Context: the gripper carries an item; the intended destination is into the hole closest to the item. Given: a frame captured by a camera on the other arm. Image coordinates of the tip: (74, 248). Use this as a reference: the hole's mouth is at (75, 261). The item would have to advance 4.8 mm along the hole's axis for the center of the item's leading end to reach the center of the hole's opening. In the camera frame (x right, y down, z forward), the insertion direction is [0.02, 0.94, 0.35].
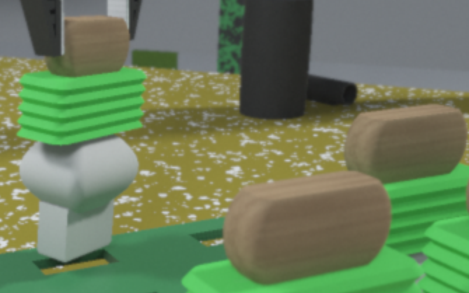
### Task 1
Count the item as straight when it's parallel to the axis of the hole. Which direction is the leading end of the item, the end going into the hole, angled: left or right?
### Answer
left
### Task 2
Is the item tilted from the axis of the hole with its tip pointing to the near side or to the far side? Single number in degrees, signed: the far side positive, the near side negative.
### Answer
-1
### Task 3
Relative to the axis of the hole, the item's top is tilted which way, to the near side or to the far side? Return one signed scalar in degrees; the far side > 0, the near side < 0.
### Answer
1
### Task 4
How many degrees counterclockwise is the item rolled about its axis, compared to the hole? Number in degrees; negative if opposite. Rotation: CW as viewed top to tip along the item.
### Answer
30
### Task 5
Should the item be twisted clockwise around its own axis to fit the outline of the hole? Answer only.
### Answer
yes
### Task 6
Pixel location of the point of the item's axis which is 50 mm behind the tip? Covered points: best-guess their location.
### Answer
(83, 109)
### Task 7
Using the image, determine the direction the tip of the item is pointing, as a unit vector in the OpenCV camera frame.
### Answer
[-0.06, 0.94, 0.33]
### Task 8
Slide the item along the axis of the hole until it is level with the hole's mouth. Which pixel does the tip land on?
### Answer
(74, 261)
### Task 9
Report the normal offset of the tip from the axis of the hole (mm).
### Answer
0 mm
